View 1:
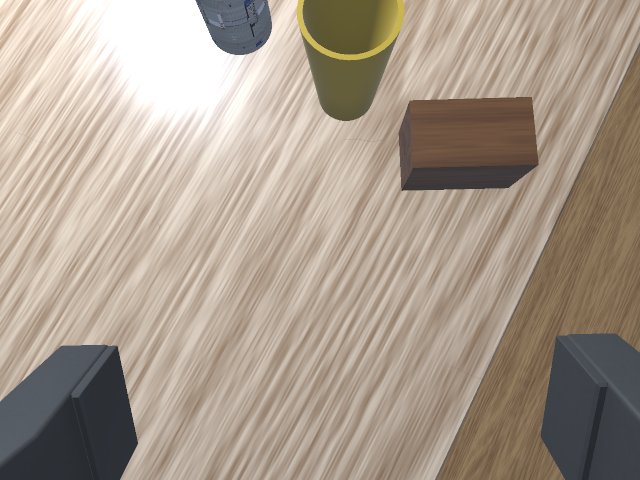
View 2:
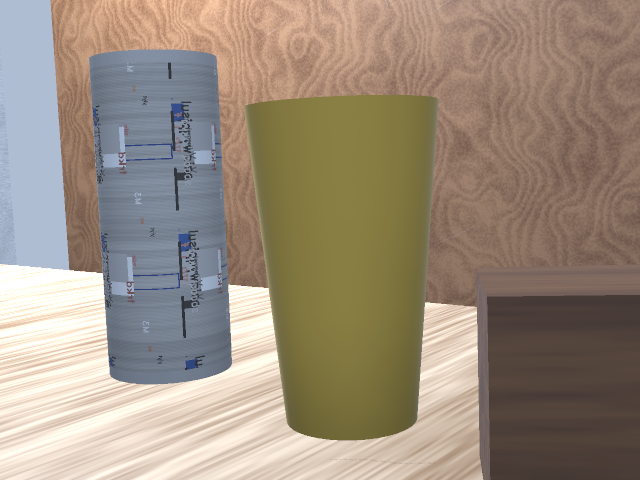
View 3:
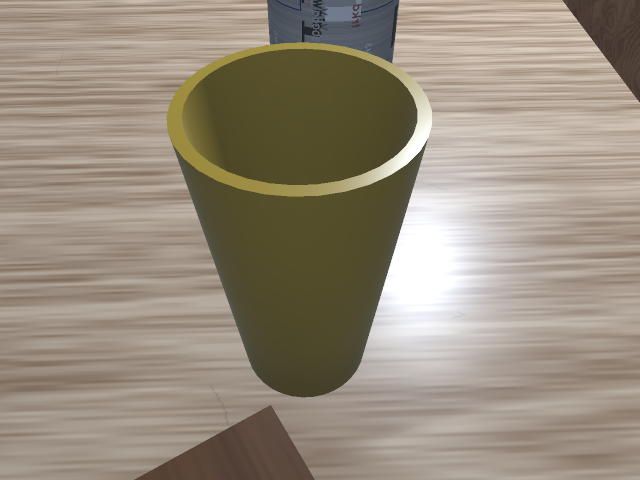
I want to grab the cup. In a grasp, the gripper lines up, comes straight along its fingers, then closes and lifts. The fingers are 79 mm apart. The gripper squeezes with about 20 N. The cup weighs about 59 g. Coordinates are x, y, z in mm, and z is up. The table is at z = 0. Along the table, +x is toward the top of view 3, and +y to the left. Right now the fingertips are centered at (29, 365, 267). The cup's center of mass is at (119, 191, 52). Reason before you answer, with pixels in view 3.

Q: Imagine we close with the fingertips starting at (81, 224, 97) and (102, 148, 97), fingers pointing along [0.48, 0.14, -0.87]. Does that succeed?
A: Open fingertips: (140, 248) and (482, 180)
Their height above the table: 97 mm
Way in: clear.
The fingers overlap it by 10 mm from their tips.
They meet a corner or a slope.
That's too steep for friction to hold.
Answer: No.
